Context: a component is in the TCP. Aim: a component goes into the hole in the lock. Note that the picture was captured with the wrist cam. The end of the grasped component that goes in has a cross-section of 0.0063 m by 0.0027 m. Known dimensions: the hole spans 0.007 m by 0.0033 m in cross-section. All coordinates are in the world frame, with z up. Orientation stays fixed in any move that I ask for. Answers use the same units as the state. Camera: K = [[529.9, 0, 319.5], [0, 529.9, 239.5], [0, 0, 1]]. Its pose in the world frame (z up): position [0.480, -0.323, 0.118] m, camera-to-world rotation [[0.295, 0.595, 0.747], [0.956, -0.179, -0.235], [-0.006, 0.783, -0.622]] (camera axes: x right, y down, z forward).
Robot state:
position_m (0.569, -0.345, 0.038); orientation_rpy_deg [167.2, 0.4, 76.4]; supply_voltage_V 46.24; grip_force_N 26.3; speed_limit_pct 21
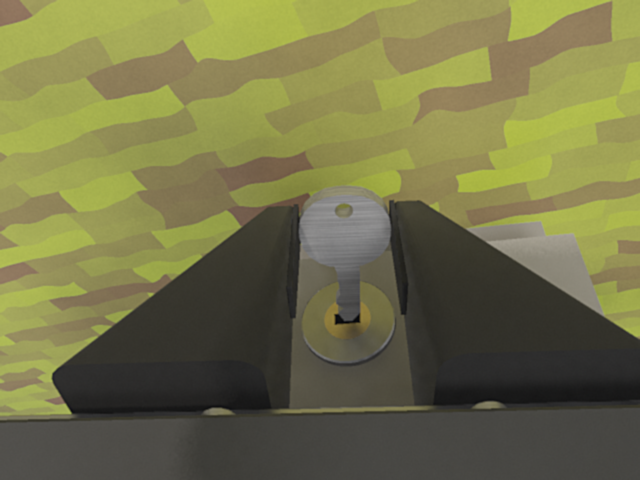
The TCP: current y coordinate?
-0.345

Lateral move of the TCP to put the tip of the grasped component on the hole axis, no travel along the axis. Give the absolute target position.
(0.569, -0.346, 0.037)
